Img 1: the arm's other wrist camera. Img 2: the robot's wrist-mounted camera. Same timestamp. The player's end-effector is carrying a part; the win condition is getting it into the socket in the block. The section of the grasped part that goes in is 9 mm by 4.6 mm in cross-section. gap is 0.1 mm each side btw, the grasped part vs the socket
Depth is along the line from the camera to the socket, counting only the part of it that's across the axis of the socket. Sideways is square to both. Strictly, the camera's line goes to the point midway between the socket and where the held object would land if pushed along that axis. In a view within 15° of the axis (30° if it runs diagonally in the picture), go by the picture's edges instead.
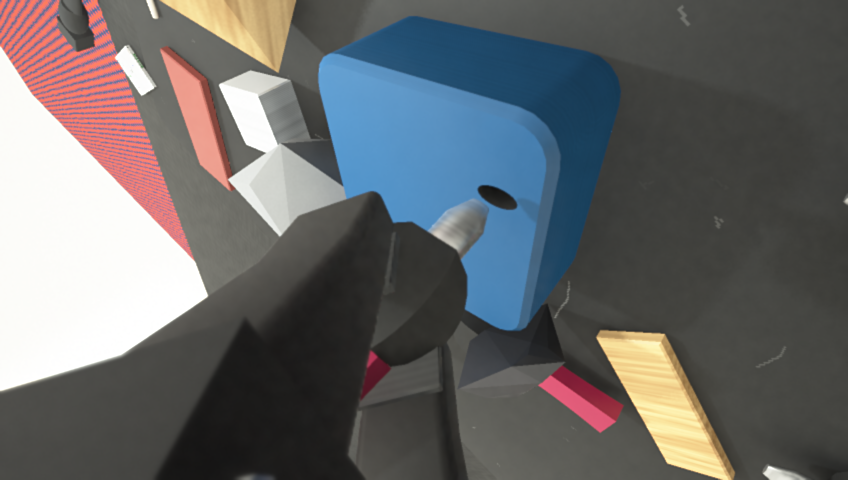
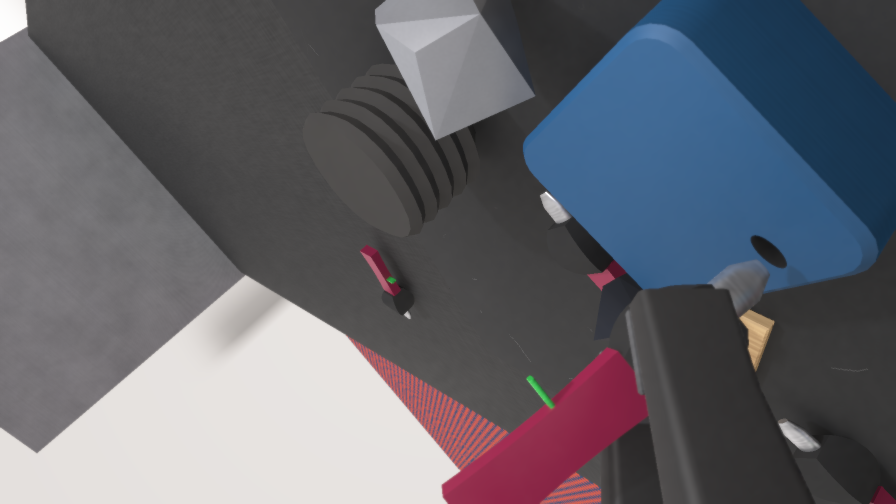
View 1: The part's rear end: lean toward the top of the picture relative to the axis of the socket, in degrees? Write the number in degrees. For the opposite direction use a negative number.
-3.7
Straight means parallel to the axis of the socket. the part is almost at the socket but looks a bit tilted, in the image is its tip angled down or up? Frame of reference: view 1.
its tip is angled up.
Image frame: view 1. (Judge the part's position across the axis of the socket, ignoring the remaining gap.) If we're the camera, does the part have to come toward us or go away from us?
away from us
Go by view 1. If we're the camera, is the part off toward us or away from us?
toward us
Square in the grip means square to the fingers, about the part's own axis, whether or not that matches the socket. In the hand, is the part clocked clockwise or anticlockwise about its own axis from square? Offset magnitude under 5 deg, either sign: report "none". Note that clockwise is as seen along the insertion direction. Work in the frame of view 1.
clockwise
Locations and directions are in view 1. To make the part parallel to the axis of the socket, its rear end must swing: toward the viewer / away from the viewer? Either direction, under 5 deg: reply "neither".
toward
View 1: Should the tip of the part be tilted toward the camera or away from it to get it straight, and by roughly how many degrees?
Away from the camera, 17.5°
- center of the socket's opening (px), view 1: (496, 197)
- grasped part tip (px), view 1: (480, 204)
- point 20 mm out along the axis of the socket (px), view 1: (436, 257)
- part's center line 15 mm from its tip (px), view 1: (429, 261)
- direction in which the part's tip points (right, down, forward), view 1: [0.65, -0.72, 0.24]
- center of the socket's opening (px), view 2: (768, 251)
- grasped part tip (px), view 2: (762, 267)
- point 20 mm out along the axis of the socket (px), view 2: (719, 321)
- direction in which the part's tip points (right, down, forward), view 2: [0.78, -0.62, 0.07]
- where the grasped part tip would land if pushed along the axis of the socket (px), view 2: (776, 248)
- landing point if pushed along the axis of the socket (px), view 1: (496, 188)
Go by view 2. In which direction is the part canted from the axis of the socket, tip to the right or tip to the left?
right
